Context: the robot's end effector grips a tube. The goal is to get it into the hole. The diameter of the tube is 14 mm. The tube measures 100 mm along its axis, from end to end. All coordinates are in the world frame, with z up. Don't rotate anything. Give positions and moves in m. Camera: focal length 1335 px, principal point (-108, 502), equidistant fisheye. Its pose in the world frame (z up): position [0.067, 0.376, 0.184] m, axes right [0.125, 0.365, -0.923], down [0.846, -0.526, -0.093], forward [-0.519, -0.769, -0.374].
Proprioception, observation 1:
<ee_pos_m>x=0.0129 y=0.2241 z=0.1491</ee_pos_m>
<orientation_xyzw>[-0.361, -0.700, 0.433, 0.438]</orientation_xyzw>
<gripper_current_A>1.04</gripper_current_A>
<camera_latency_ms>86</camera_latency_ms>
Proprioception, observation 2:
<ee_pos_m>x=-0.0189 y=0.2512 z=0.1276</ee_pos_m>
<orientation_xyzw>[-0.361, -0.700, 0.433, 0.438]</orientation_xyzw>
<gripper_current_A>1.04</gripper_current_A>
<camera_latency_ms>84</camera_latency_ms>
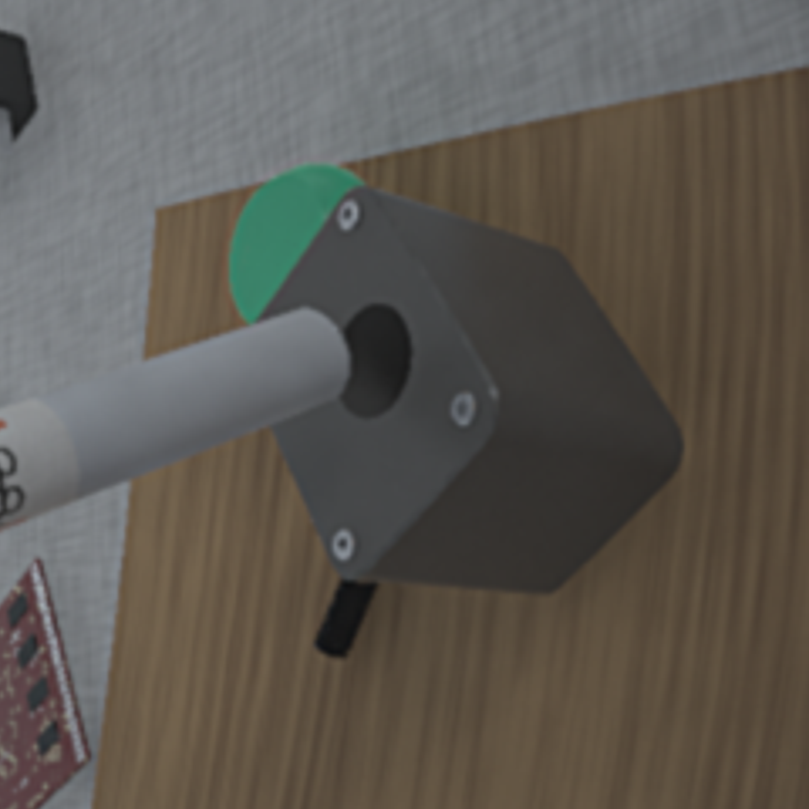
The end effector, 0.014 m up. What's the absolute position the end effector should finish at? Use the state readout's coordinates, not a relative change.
x=-0.0189 y=0.2512 z=0.1416
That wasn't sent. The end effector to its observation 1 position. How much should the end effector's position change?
x=0.0318 y=-0.0271 z=0.0215
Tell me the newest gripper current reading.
1.04 A
